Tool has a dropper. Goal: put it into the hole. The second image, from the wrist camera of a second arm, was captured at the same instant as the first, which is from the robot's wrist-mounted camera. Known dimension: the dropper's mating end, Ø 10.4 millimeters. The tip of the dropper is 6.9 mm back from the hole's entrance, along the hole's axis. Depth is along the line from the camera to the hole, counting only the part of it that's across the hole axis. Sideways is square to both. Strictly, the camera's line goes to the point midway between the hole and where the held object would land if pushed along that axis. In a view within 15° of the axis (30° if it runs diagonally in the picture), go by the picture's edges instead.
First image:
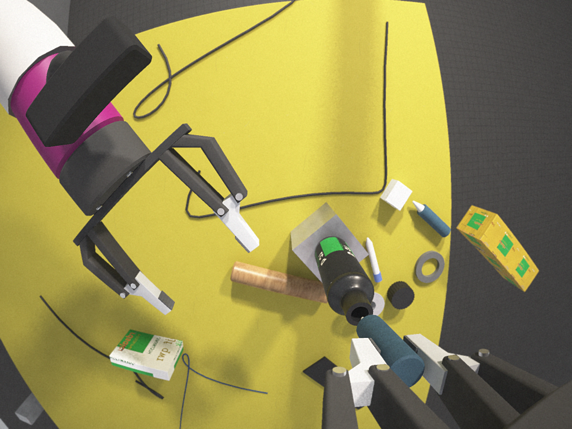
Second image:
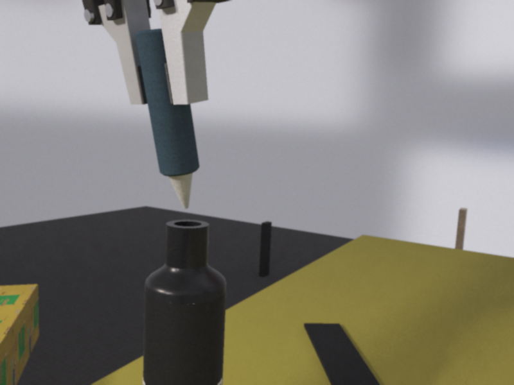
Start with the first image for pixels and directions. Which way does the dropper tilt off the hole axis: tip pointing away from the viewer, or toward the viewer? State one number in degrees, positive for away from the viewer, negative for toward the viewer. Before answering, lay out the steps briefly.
If it were straight, the dropper would be seen about 37° from end-on
It's seen about 25° from end-on
Its tail end leans 37 - 25 = 12° toward the viewer, so its tip points away from the viewer
Answer: +12
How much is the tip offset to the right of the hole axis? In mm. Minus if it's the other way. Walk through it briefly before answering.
Tip at [362, 318], hole at [359, 314]
Gap along the axis ≈ 6.9 mm
Pushed straight in, it lands at [360, 312]
Its miss has a component of 0.9 px to the right
Scale that way ≈ 1.6 px/mm
Offset = 0.9 / 1.6 = 0.6 mm
Answer: +0.6
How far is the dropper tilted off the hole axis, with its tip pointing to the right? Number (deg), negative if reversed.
-6
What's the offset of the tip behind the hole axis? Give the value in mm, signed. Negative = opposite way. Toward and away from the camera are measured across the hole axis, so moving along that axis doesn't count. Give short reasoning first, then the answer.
The first image: tip at [362, 318], hole at [359, 314]
The second image: tip at [186, 207], hole at [187, 223]
Let g be the gap along the axis, d the offset away from the first image's camera, and s the offset to the right in the first image
s ≈ 0.5 mm
In the first image it looks 3.2 mm out along the axis: 0.59 g + 0.81 d = 3.2
In the second image it looks 6.6 mm out along the axis: 0.98 g + 0.18 d + 0.07 s = 6.6
Solving: g = 6.9 mm, d = -1.1 mm
Answer: -1.1
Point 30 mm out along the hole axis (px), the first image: [372, 343]
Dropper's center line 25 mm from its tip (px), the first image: [374, 333]
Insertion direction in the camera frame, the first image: [-0.01, -0.22, 0.98]
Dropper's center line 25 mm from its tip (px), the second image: [176, 149]
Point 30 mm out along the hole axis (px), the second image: [189, 152]
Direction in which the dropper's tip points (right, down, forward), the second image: [0.10, 0.94, 0.31]
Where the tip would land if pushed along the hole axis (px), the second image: [185, 224]
